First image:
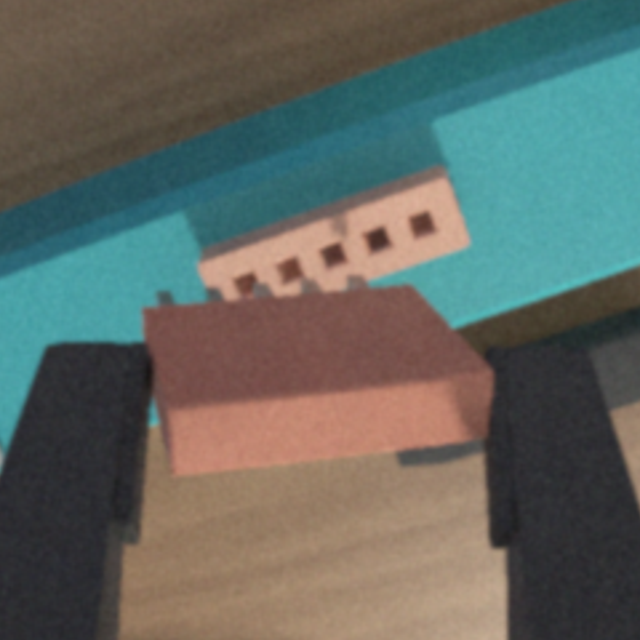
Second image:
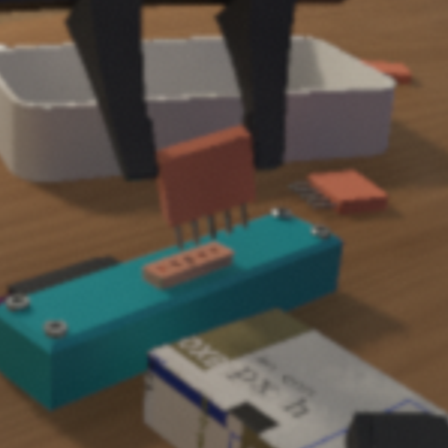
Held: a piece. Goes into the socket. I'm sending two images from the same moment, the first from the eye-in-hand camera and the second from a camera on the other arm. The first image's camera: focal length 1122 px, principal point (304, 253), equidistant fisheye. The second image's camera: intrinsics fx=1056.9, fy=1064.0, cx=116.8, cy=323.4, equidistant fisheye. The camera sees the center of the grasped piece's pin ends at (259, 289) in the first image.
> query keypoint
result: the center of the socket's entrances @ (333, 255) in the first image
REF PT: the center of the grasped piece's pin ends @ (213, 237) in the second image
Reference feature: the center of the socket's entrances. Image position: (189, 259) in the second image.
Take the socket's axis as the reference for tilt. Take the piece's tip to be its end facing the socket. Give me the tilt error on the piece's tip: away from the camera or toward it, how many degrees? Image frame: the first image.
Away from the camera, 8°

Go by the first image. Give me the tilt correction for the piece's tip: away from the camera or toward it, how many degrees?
Toward the camera, 8°
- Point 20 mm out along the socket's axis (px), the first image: (334, 349)

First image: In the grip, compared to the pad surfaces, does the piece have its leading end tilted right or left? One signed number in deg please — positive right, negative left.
-14
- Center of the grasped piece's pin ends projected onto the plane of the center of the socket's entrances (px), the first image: (262, 266)

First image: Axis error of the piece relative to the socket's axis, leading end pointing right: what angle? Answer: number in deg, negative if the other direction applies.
-13

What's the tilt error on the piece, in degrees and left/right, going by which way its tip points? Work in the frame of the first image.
13° left
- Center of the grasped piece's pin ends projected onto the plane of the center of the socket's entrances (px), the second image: (212, 254)
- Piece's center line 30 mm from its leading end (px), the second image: (202, 149)

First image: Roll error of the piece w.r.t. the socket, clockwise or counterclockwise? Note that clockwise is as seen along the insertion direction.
Clockwise

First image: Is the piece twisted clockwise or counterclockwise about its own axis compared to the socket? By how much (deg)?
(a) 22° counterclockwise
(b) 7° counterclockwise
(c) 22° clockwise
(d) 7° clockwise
c
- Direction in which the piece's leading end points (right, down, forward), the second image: [0.16, 0.75, 0.65]

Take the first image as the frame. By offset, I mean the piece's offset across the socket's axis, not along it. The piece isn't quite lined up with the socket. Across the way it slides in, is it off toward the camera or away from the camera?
away
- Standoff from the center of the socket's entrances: 5.4 mm
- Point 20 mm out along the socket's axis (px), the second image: (194, 194)
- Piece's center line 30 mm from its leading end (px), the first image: (330, 413)
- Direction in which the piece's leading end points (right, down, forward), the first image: [-0.22, -0.30, 0.93]

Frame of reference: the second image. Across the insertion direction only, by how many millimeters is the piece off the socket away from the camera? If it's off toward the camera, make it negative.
+4.4 mm

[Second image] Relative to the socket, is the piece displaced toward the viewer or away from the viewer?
Away from the viewer
